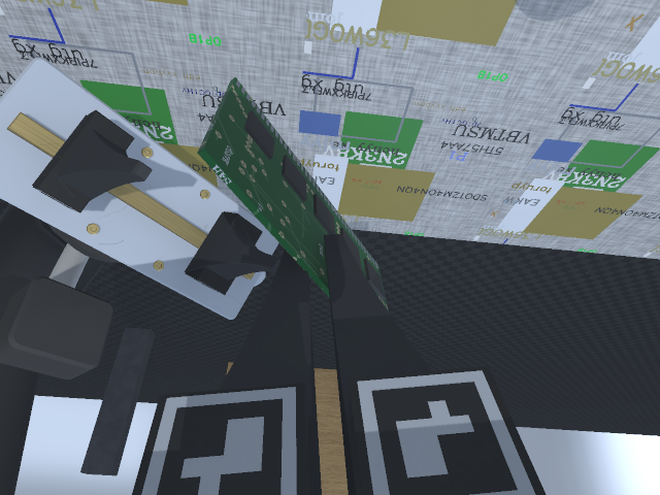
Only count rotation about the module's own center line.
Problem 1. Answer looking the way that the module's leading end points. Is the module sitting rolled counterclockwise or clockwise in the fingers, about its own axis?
counterclockwise
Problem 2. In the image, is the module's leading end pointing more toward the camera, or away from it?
away
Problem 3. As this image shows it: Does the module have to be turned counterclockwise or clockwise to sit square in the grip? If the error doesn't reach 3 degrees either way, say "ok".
clockwise
